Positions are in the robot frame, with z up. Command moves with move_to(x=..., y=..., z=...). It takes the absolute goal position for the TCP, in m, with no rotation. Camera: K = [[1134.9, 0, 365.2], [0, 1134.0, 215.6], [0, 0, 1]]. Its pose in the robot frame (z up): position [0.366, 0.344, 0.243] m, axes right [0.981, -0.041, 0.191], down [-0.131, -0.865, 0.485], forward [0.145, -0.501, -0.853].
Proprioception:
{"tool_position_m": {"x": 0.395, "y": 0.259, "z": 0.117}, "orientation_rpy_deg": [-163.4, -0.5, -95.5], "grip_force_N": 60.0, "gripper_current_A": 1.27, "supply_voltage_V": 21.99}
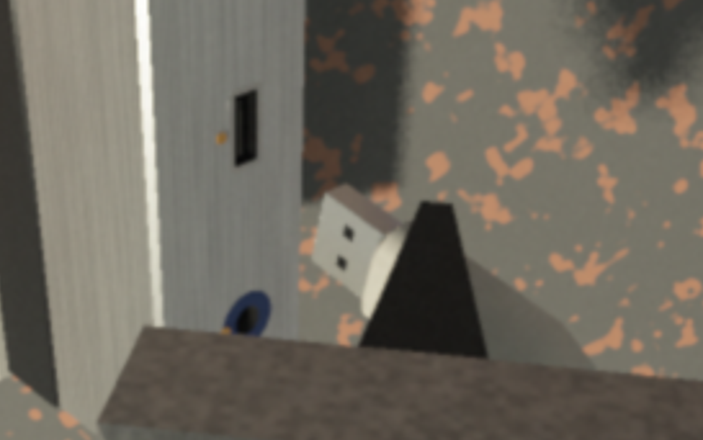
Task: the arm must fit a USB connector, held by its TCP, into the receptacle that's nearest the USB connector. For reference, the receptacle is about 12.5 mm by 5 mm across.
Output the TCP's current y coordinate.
0.259
